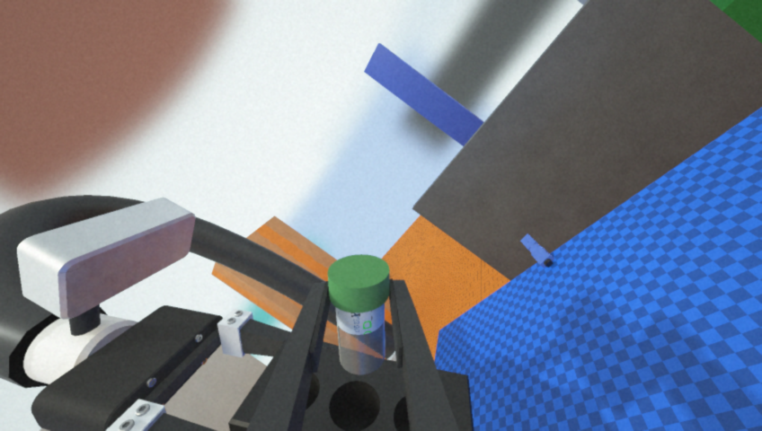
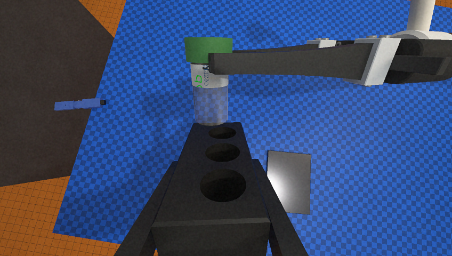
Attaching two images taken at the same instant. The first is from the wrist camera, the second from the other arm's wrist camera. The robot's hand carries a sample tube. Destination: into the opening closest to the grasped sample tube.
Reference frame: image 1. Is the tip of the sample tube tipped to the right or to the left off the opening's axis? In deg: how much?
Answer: right, 3°
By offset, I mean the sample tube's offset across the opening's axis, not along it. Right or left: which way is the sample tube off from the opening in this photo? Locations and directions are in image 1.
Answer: It's off to the right.
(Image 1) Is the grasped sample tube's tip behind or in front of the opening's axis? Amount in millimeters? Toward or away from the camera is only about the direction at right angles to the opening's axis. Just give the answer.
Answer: behind, 7.0 mm
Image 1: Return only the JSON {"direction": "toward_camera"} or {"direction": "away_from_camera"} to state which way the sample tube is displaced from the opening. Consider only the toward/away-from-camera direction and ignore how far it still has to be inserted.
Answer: {"direction": "away_from_camera"}
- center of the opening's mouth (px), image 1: (354, 404)
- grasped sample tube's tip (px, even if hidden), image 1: (362, 356)
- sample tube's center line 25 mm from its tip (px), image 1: (360, 318)
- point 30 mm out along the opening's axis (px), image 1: (355, 362)
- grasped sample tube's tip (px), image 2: (211, 119)
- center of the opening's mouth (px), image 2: (222, 151)
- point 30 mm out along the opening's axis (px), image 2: (221, 116)
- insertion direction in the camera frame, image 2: [0.00, 0.92, 0.39]
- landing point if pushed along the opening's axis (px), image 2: (213, 150)
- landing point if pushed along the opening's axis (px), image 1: (361, 391)
